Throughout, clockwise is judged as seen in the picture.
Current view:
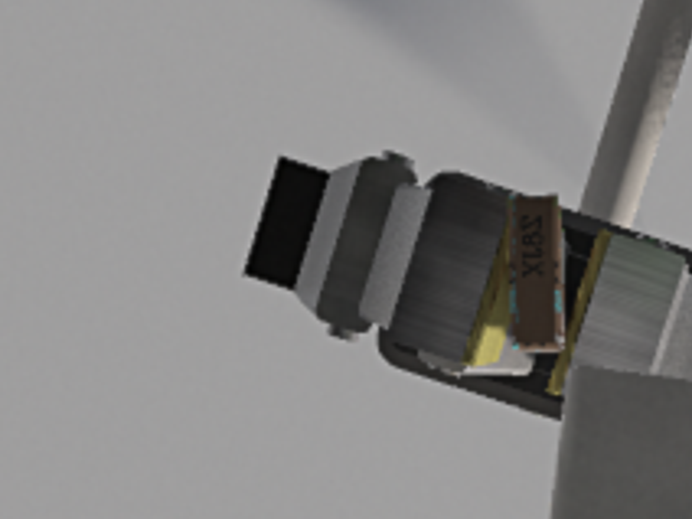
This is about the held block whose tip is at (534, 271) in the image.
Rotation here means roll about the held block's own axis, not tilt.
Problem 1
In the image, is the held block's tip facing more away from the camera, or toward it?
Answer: Toward
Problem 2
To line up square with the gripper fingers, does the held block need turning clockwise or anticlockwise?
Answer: Clockwise
